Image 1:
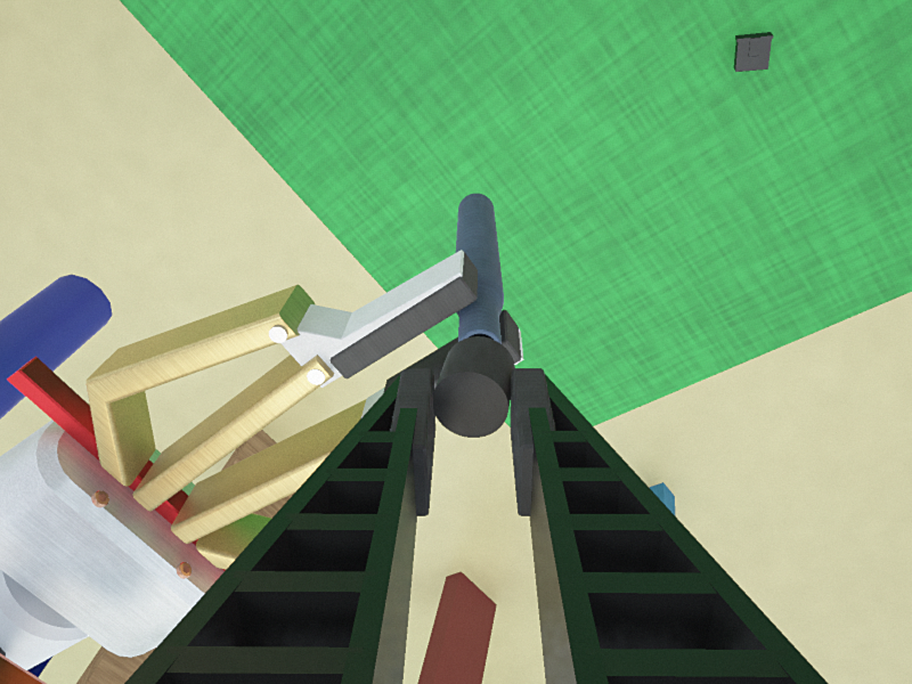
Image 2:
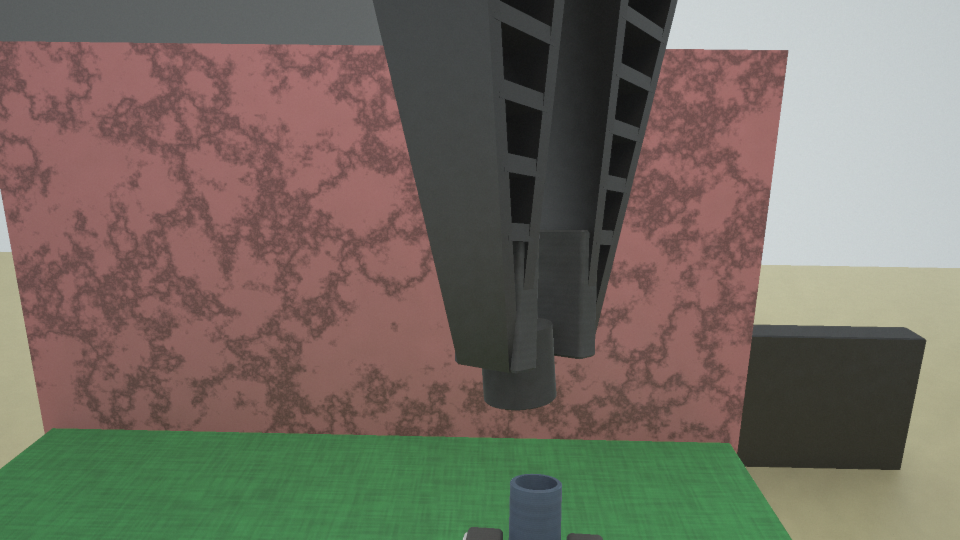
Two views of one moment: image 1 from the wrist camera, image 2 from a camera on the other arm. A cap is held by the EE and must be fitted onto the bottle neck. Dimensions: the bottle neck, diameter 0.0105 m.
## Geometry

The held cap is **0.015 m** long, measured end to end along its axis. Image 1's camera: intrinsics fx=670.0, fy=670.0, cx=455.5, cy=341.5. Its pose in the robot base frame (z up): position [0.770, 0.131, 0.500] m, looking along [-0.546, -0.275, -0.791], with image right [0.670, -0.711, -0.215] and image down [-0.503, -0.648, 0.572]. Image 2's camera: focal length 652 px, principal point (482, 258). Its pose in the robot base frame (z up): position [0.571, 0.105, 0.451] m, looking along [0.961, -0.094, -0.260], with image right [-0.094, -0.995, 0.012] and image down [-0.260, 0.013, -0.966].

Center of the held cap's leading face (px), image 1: (480, 367)
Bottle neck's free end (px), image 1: (479, 349)
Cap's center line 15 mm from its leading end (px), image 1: (470, 404)
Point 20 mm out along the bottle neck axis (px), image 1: (480, 393)
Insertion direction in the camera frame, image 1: [0.02, -0.45, 0.89]
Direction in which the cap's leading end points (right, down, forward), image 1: [0.16, -0.45, 0.88]
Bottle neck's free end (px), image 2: (536, 482)
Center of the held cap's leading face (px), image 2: (520, 397)
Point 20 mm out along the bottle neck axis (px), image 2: (538, 384)
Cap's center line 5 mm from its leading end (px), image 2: (518, 374)
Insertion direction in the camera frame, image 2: [-0.02, 1.00, 0.01]
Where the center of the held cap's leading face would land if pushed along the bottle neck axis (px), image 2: (518, 477)
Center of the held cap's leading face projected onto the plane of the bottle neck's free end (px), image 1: (479, 333)
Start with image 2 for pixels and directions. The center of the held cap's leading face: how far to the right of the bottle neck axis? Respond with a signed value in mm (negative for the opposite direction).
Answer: -3.7
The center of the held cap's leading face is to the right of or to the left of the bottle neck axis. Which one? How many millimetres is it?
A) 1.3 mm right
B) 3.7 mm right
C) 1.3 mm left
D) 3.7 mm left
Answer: D
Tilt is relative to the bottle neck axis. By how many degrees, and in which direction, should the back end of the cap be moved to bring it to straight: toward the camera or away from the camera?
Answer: 7°, away from the camera
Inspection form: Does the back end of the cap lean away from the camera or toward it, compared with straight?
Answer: The back end leans 7° toward the camera.
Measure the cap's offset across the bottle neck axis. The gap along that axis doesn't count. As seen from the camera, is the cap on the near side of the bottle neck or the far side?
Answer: far
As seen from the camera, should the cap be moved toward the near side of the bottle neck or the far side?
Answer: near
